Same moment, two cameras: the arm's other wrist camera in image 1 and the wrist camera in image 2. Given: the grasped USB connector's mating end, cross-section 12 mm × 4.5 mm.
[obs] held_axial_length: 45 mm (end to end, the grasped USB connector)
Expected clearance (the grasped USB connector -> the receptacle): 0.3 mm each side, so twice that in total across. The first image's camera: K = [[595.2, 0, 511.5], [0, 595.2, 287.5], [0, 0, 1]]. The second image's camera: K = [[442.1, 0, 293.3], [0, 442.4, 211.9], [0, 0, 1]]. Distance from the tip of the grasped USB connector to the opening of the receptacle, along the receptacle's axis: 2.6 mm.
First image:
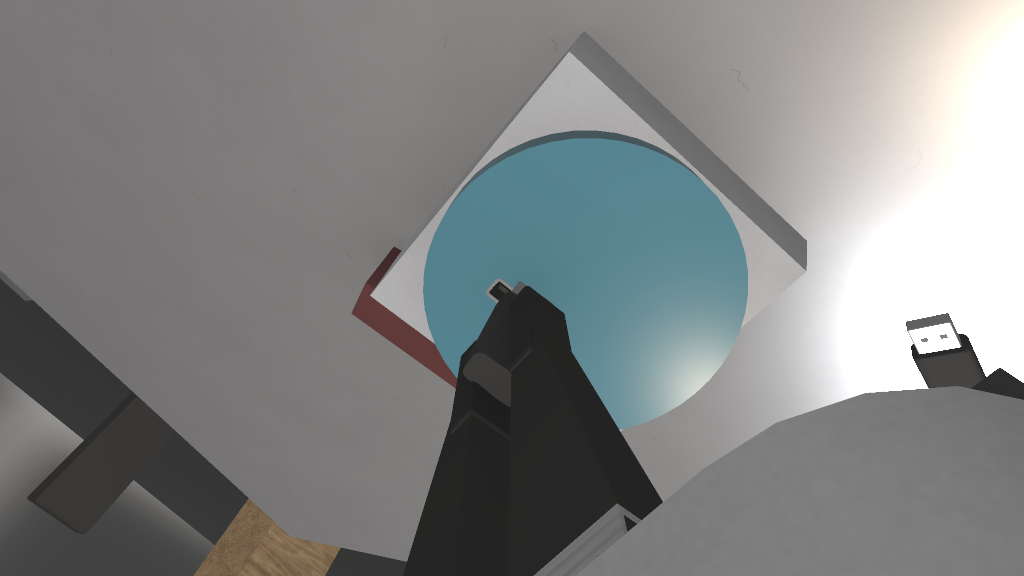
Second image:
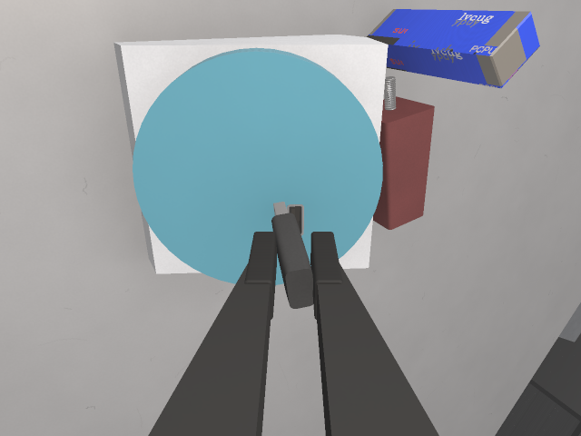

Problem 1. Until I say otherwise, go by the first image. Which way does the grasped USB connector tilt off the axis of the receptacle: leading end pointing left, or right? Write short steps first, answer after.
Leading end at (532, 297)
30 mm back along its center line: (510, 348)
If it were straight, that would be at (527, 347)
The difference has a component of 17.2 px left
At about 4.04 px/mm, that's 17.2 / 4.04 = 4.3 mm
Its rear end leans asin(4.3 / 30) = 8° that way, so its leading end points right
Final answer: Right
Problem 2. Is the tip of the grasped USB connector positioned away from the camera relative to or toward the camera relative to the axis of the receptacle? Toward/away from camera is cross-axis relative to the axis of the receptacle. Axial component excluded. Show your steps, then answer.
The first image: leading end at (532, 297), receptacle at (509, 299)
The second image: leading end at (280, 215), receptacle at (295, 220)
Let g be the gap along the axis, d the offset away from the first image's camera, and s the offset to the right in the first image
s ≈ 6.5 mm
In the first image it looks -1.8 mm out along the axis: 0.42 g + 0.91 d - 0.04 s = -1.8
In the second image it looks -2.9 mm out along the axis: 0.45 g - 0.4 d - 0.8 s = -2.9
Solving: g = 2.6 mm, d = -2.9 mm
Final answer: Toward
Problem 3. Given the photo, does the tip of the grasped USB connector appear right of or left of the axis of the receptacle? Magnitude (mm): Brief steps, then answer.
Leading end at (532, 297), receptacle at (509, 299)
Gap along the axis ≈ 2.6 mm
Pushed straight in, it lands at (532, 293)
Its miss has a component of 21.9 px right
Scale that way ≈ 3.36 px/mm
Offset = 21.9 / 3.36 = 6.5 mm
Final answer: 6.5 mm right
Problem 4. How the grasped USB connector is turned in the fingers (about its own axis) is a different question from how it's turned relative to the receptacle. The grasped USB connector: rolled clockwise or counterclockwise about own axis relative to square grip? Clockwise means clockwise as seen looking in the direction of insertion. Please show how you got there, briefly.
Across its leading end, its midline runs from (515, 285) to (549, 308)
Square in the fingers, that would run from (516, 284) to (547, 310)
So it's rolled about 6° counterclockwise
Final answer: Counterclockwise
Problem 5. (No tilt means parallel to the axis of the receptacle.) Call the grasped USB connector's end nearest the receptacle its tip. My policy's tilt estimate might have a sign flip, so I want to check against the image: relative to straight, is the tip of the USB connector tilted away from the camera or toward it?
The tip is tilted toward the camera.
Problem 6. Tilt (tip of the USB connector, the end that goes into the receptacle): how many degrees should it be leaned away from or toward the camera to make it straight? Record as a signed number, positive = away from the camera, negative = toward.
2°
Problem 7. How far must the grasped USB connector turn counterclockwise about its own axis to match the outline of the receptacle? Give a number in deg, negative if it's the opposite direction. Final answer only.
-7
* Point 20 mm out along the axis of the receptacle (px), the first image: (504, 330)
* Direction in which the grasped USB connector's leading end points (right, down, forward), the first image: [0.21, -0.41, 0.89]
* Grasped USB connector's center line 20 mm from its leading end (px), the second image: (288, 244)
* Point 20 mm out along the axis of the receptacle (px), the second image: (298, 245)
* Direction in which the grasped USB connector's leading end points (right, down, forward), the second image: [-0.16, -0.51, 0.85]
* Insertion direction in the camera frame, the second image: [-0.05, -0.43, 0.90]
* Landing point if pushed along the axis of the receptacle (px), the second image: (280, 212)
